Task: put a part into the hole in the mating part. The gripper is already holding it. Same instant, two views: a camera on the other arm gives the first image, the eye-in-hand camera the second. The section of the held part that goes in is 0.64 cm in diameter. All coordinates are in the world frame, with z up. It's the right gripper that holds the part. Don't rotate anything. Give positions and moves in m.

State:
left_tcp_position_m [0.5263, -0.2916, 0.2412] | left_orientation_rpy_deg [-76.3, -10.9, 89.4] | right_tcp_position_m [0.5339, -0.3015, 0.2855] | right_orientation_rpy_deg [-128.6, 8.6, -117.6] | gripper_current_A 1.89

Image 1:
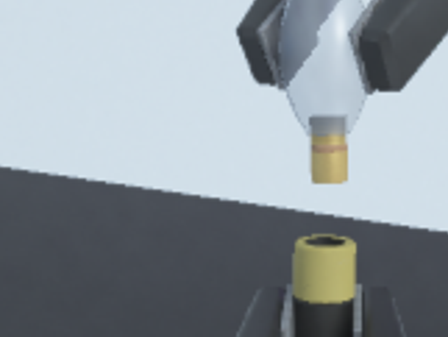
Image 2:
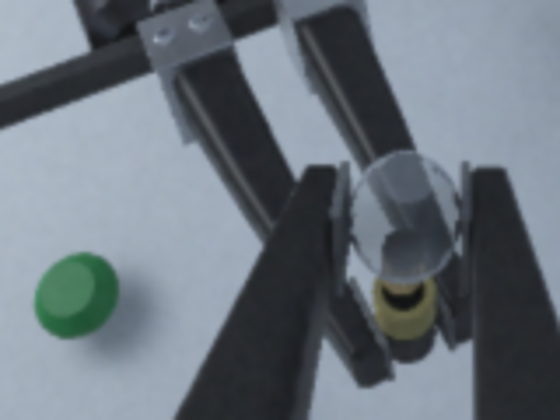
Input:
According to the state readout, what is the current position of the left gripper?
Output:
[0.5263, -0.2916, 0.2412]
